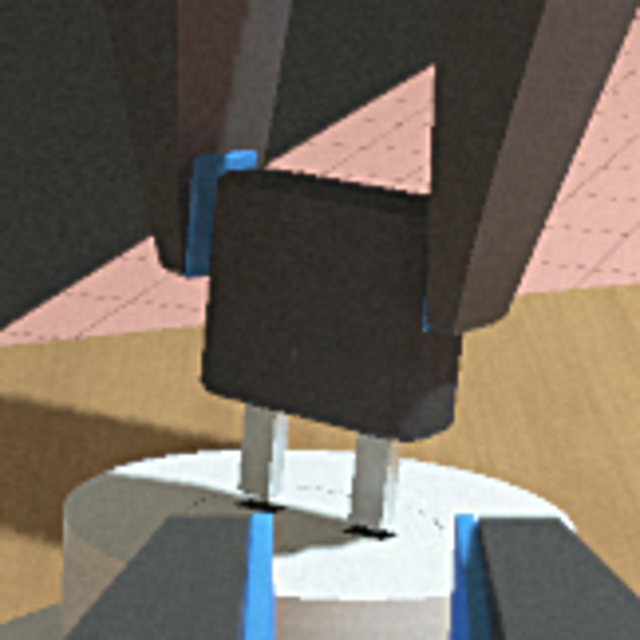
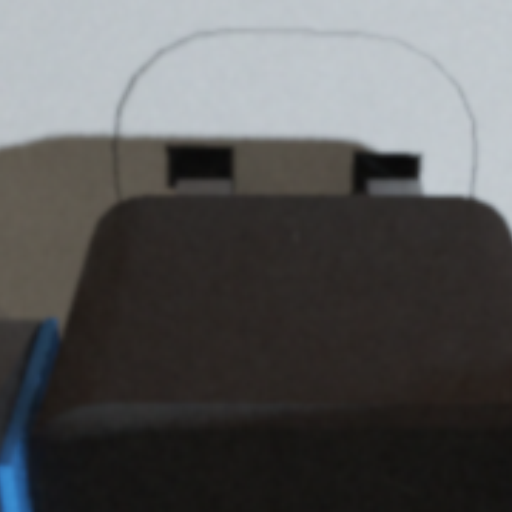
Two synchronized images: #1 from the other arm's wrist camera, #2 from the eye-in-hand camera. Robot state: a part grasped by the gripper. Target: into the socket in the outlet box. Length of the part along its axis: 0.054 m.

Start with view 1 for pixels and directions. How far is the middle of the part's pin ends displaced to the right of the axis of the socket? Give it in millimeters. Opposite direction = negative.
-0.2
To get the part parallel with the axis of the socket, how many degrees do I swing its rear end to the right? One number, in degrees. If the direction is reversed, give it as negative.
-2
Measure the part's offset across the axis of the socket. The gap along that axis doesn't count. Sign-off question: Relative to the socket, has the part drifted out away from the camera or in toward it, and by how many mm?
In toward the camera, 2.0 mm
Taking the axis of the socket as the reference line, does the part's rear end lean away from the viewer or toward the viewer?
Toward
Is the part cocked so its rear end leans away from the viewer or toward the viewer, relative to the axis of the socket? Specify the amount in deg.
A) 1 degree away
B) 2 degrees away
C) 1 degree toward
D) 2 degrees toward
D
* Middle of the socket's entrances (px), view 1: (314, 519)
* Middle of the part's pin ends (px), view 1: (313, 509)
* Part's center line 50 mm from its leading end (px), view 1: (343, 211)
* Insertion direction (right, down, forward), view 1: [-0.05, 0.97, 0.23]
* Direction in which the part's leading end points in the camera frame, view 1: [-0.10, 0.96, 0.26]
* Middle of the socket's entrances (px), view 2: (293, 171)
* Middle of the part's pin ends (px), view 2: (299, 194)
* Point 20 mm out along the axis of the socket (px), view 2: (285, 254)
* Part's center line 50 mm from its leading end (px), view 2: (308, 477)
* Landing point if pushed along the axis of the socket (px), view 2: (300, 185)
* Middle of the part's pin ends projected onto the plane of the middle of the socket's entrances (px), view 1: (313, 522)
